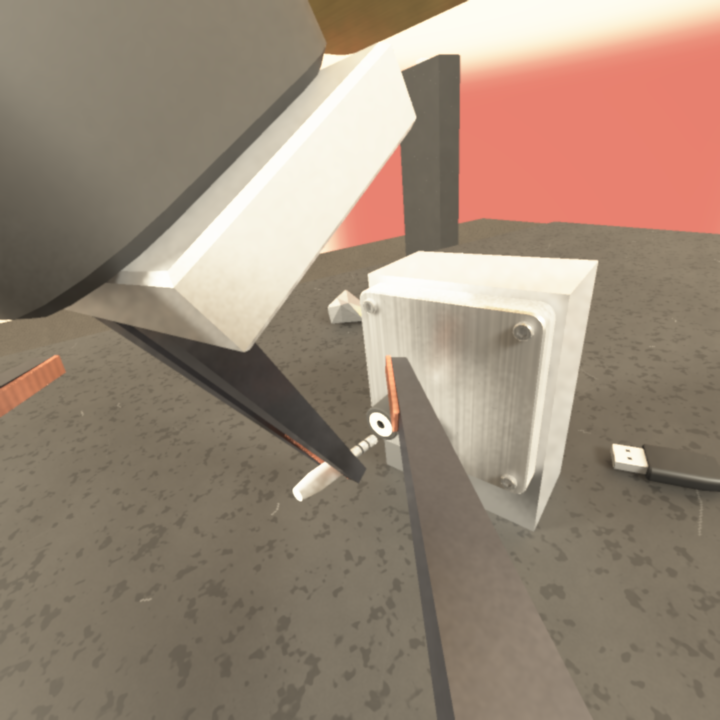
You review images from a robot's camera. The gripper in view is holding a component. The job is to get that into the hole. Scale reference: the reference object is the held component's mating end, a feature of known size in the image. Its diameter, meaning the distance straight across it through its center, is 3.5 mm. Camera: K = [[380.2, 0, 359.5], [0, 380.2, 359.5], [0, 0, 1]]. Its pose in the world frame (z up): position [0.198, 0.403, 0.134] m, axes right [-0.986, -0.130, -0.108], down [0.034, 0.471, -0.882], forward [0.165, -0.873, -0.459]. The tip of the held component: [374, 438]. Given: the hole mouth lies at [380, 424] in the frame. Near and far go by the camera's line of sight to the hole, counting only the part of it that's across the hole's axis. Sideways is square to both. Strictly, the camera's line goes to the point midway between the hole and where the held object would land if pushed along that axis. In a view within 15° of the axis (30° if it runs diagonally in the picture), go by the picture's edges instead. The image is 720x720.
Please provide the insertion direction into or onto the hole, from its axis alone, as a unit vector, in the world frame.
[-0.52, -0.86, 0.00]
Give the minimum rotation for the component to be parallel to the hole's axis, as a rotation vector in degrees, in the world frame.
[-3, 2, 4]
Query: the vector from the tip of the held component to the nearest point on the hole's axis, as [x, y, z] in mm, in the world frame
[-0.1, 0.0, 3.6]
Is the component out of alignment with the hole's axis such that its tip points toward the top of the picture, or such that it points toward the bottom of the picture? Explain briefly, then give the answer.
Tip at [374, 438]
30 mm back along its center line: [311, 484]
If it were straight, that would be at [316, 492]
The difference has a component of 9.6 px toward the top of the picture
At about 3.27 px/mm, that's 9.6 / 3.27 = 2.9 mm
Its rear end leans asin(2.9 / 30) = 6° that way, so its tip points toward the bottom of the picture
So: down
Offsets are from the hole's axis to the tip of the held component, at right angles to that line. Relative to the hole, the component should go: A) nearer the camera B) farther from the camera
A
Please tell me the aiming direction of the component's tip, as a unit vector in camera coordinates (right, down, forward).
[0.68, -0.34, 0.65]
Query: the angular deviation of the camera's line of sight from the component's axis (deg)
54
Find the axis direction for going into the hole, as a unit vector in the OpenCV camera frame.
[0.62, -0.42, 0.66]
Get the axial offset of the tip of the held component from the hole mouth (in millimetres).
4.1
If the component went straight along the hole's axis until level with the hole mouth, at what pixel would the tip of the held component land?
[381, 432]
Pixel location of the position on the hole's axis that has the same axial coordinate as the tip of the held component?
[373, 430]
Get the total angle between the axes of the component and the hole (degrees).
6
